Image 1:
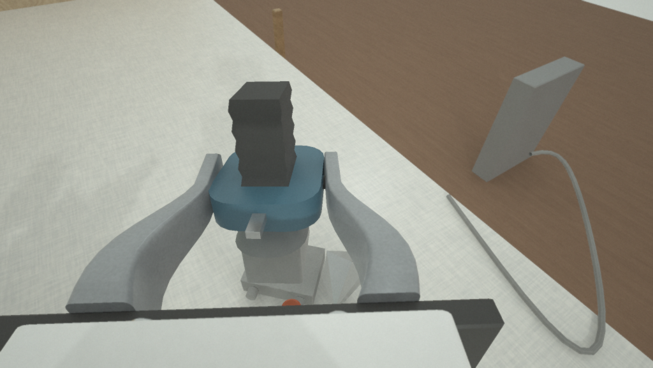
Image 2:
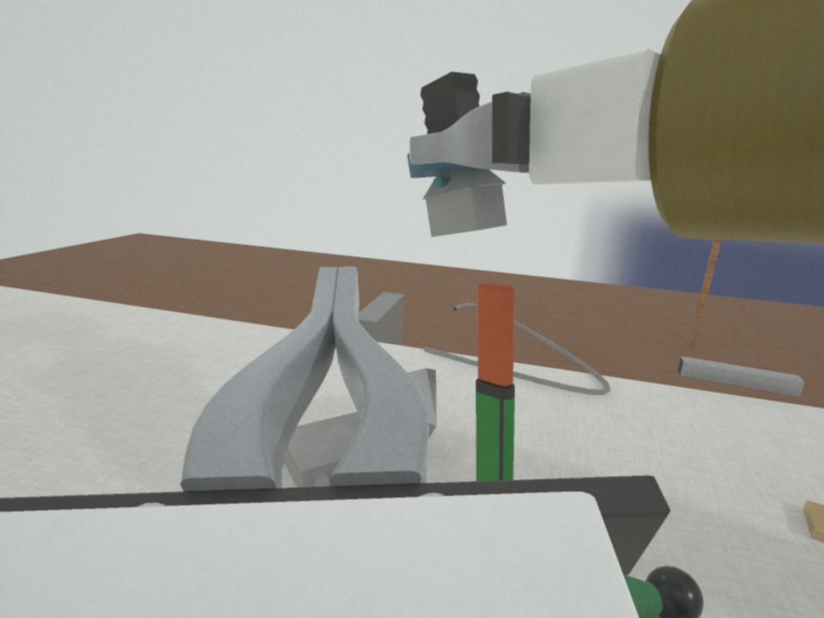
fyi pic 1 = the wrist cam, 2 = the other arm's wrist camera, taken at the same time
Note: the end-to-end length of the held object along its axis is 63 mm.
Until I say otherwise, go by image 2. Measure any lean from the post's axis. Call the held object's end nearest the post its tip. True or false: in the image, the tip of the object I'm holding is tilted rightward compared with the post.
True

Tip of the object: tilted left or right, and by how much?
Right by 7.5°

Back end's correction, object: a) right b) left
a

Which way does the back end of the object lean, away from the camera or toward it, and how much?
Away from the camera, 3.6 degrees.

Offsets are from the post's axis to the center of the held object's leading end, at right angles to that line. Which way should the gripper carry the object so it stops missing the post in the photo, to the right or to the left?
It should carry it to the right.

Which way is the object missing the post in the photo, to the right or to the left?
It's missing it to the left.

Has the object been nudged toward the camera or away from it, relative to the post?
Away from it

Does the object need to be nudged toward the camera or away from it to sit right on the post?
Toward it
